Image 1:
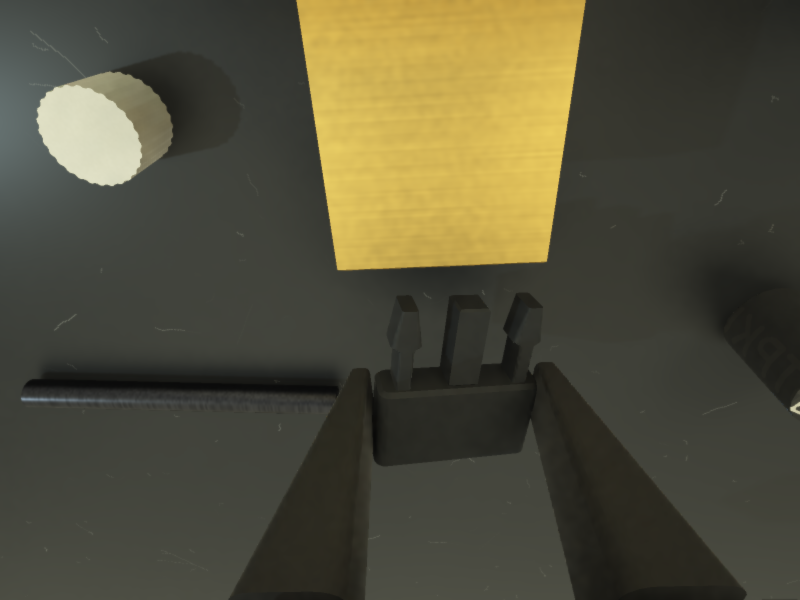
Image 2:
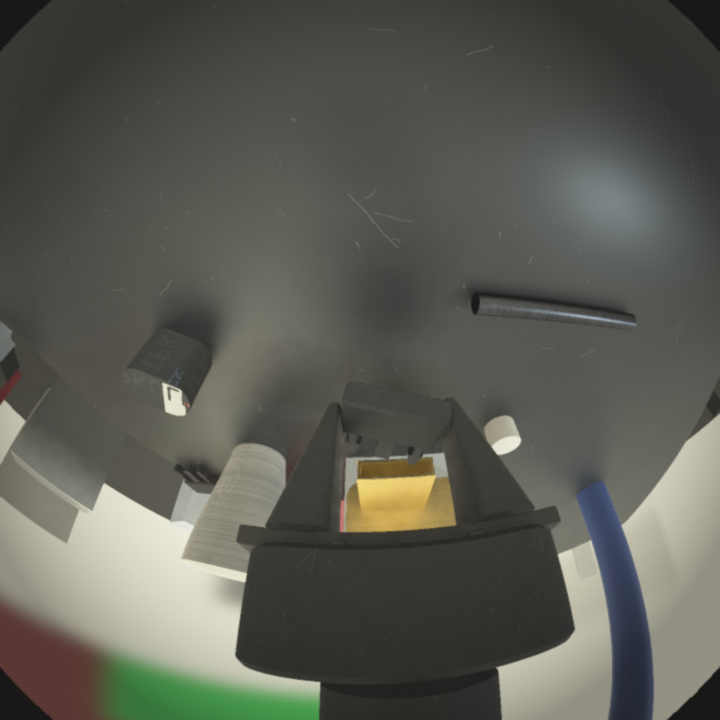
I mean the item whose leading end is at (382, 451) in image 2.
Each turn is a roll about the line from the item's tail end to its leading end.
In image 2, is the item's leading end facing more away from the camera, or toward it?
Away

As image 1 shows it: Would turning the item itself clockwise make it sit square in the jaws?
Yes

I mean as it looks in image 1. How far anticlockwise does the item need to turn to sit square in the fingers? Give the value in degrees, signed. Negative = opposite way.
-12

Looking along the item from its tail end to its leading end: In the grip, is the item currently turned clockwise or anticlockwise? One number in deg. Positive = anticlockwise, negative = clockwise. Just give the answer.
-12

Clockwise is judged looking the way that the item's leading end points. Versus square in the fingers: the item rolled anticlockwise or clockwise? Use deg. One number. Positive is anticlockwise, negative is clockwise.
-12
